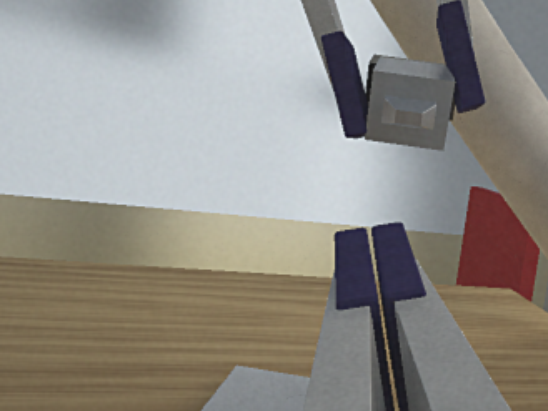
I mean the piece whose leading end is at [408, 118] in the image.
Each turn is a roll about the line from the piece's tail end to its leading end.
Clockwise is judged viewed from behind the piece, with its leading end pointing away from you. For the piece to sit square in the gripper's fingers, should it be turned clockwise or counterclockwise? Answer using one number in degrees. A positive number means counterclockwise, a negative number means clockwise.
-21.6
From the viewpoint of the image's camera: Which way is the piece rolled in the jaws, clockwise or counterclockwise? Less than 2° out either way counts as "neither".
clockwise
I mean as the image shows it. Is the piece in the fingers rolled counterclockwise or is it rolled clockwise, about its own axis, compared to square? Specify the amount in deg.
21.6° clockwise
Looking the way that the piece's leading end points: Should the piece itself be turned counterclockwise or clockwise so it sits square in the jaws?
clockwise
